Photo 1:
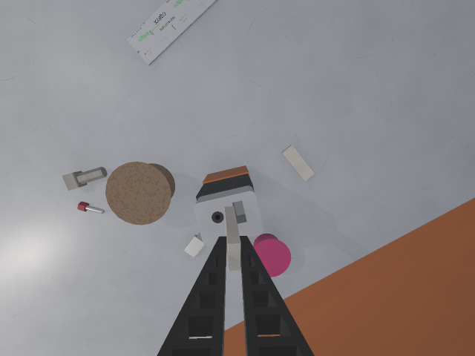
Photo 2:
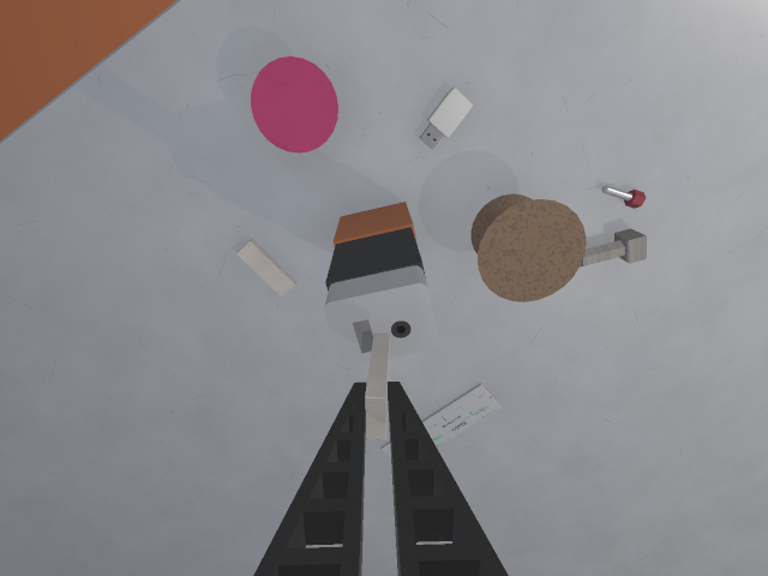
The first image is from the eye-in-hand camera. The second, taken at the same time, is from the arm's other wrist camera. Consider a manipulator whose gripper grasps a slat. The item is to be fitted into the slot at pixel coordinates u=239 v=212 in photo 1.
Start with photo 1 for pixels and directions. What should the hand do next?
Tilt the slat's rear end 3 degrees left and 7 degrees to the near side, pivoting on its tip. Twist it 12 degrees counterclockwise, as seen from its rear end. Move the slat 7 mm right. Then guide it straight in.
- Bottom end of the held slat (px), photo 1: [229, 216]
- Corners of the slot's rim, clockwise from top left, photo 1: [232, 202], [242, 200], [247, 221], [237, 223]
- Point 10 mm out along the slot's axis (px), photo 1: [240, 216]
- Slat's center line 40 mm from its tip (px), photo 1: [233, 248]
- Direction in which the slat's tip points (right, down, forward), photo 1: [-0.09, -0.30, 0.95]
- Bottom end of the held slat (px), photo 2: [381, 349]
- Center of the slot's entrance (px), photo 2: [364, 336]
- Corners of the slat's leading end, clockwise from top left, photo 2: [374, 332], [389, 332], [389, 366], [374, 366]
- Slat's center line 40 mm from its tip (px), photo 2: [376, 404]
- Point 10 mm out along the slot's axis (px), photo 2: [364, 349]
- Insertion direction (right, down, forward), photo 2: [-0.03, -0.44, 0.90]
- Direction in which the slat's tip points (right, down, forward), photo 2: [0.03, -0.33, 0.94]
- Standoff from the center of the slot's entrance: 11 mm
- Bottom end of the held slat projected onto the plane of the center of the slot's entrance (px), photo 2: [381, 336]
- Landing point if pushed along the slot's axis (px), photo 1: [229, 212]
